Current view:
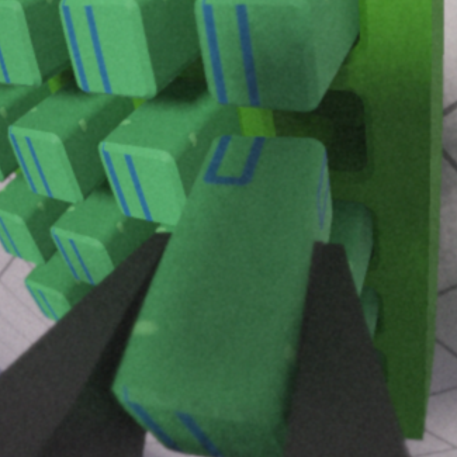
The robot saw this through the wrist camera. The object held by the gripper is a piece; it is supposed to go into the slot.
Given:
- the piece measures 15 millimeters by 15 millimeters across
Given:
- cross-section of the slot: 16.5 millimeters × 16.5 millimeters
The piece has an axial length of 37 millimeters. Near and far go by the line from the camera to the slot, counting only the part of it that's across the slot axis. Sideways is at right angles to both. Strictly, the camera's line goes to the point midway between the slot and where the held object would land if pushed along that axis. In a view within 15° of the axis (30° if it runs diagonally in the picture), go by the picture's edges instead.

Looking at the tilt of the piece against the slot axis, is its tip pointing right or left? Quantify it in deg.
Left, 9 deg

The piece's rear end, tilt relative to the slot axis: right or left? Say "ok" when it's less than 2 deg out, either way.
Right

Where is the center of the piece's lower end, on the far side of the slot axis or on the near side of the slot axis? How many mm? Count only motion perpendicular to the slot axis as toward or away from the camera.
Near side, 5 mm

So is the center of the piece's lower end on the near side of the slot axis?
Yes
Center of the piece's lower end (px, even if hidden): (274, 176)
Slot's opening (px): (316, 136)
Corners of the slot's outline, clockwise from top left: (265, 90), (361, 95), (366, 178), (278, 170)
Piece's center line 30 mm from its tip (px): (224, 376)
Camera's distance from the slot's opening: 8.9 cm
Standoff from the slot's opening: 19 mm
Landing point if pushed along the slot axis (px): (313, 107)
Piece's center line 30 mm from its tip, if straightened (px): (177, 356)
